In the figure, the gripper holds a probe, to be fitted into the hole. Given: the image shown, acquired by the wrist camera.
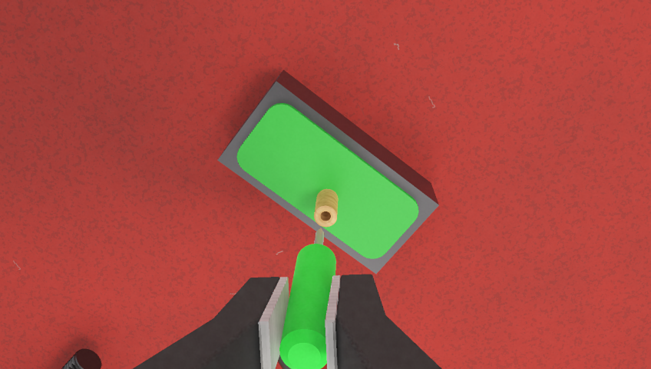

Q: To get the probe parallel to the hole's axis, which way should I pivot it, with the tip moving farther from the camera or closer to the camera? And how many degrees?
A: Closer, 0.2 degrees
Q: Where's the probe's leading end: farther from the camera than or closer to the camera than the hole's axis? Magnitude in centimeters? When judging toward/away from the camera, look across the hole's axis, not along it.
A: Farther, 0.31 cm
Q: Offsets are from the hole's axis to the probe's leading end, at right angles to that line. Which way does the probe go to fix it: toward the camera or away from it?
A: Toward the camera, 3.1 mm.
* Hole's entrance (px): [325, 216]
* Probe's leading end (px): [320, 228]
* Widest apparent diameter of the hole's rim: 11 px
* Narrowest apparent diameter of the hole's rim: 10 px
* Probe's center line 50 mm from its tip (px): [309, 315]
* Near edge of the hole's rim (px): [326, 212]
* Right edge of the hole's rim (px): [330, 217]
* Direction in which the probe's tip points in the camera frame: [0.04, -0.34, 0.94]
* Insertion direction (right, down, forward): [0.04, -0.34, 0.94]
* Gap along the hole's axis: 0.23 cm
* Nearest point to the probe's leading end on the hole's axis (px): [325, 219]
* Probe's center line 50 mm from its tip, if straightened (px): [310, 316]
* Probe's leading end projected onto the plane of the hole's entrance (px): [320, 225]
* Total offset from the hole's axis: 0.33 cm
